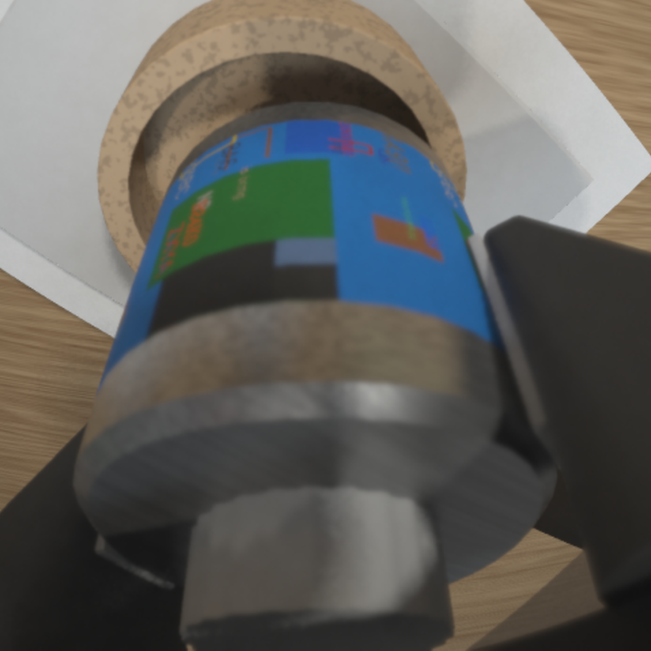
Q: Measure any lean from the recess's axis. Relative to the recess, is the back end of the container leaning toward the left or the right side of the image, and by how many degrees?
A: Toward the left side, 3 degrees
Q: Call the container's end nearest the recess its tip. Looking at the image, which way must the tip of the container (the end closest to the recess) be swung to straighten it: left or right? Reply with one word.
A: left
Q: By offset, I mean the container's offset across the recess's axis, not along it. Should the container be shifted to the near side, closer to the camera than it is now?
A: Yes
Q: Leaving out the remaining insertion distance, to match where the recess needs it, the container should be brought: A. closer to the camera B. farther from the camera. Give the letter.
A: A
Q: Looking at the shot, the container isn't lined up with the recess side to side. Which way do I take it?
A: Left
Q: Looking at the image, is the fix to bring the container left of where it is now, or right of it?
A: The fix is to bring it left.
